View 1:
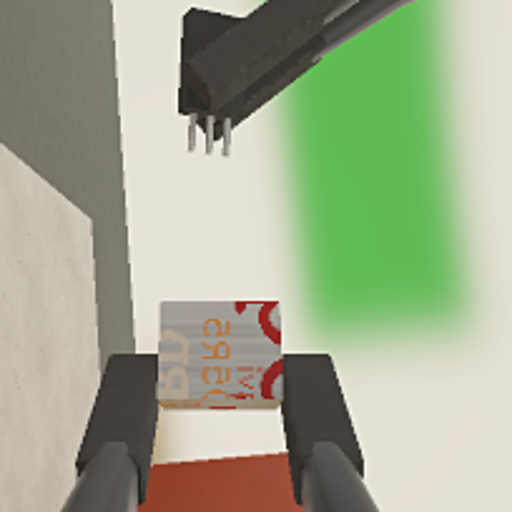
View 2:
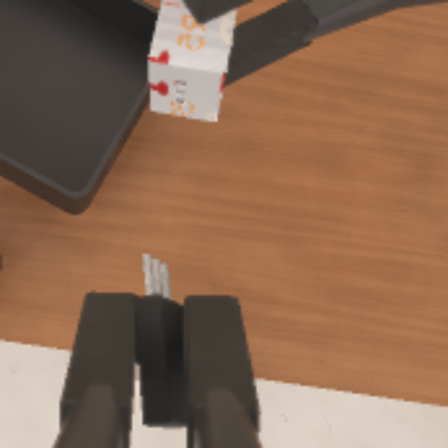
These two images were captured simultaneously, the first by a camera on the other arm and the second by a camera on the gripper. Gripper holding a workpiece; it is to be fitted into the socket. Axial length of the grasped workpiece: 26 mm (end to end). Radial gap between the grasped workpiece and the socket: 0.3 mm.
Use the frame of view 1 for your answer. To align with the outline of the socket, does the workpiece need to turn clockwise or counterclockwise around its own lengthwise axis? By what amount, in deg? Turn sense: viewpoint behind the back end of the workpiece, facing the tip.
clockwise, 23°
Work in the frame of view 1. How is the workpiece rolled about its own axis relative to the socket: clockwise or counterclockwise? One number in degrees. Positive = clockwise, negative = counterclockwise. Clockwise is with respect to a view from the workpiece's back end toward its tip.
-23
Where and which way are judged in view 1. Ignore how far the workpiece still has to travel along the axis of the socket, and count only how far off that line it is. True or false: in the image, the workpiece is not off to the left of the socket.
False
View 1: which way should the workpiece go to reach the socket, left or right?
right
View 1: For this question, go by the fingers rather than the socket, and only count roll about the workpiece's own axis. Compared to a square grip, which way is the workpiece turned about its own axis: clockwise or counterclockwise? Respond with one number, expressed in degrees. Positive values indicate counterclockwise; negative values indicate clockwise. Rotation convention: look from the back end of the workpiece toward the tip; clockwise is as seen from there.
23
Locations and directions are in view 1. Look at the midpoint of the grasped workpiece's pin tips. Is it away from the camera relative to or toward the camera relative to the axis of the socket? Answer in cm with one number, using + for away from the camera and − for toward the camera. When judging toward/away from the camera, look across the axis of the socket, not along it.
-0.15
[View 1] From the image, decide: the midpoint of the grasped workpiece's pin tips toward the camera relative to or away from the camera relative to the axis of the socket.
toward
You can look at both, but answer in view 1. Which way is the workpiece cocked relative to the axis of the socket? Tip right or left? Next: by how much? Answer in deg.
left, 3°
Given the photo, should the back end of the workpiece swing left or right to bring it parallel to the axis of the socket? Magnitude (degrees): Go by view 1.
left, 3°
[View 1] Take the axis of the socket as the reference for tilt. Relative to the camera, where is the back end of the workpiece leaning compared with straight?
Toward the camera
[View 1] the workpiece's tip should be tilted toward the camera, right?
yes
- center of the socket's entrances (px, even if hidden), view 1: (220, 311)
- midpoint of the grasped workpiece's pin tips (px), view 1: (208, 153)
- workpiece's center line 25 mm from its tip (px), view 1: (215, 21)
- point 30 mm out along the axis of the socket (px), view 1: (220, 157)
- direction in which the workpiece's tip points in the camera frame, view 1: [-0.05, 1.00, -0.05]
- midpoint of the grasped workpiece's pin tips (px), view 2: (155, 259)
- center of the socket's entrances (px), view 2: (180, 93)
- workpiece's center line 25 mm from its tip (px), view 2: (171, 419)
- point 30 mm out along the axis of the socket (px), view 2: (146, 254)
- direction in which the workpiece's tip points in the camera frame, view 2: [-0.08, -0.91, 0.41]
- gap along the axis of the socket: 3.00 cm
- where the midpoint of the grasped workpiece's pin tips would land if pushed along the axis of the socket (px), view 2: (188, 99)
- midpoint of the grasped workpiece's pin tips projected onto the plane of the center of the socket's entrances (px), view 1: (207, 309)
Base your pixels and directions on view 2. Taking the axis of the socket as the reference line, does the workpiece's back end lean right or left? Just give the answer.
right
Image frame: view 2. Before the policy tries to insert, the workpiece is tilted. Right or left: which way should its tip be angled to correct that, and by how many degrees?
Right, 17 degrees
